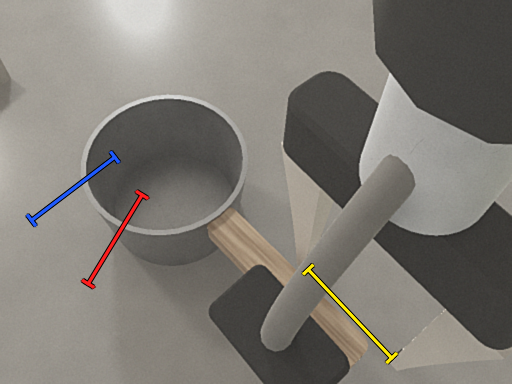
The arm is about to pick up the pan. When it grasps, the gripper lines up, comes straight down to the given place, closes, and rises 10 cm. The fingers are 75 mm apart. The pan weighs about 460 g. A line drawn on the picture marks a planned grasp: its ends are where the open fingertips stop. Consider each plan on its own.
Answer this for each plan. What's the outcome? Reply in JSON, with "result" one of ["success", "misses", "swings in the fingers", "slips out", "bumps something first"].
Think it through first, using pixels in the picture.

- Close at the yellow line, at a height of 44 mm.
Open fingertips: [308, 269] and [391, 357]
Way in: clear.
Between the pads: nothing. They close 7 mm to the side of it.
Answer: {"result": "misses"}

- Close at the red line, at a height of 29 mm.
Open fingertips: [88, 283] and [142, 194]
Way in: clear.
The fingers overlap it by 40 mm from their tips.
Width at the pads: 10 mm
Once gripped, the pads press on it about 10° from head-on.
Weight: about 460 g
Center of mass: [178, 196], 52 mm horizontally from the middle of where it's gripped
That's more twist than the pads can resist.
Answer: {"result": "swings in the fingers"}
